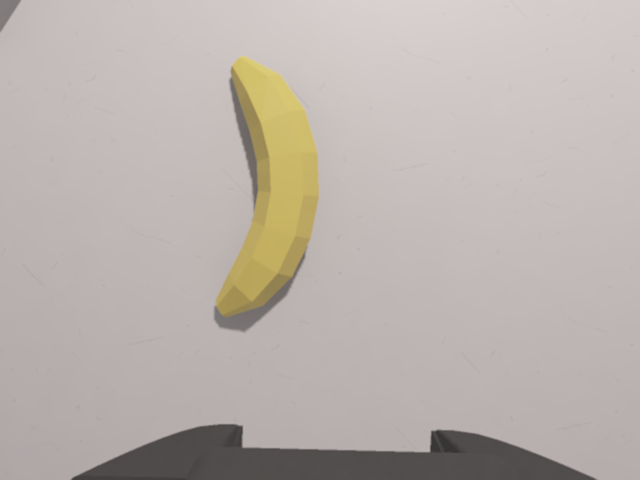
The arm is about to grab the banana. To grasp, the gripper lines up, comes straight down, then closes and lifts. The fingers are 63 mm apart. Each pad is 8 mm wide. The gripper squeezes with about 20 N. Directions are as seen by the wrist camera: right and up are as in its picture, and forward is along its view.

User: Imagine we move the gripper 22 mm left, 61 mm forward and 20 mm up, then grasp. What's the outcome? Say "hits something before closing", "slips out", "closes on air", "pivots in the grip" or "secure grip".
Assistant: closes on air
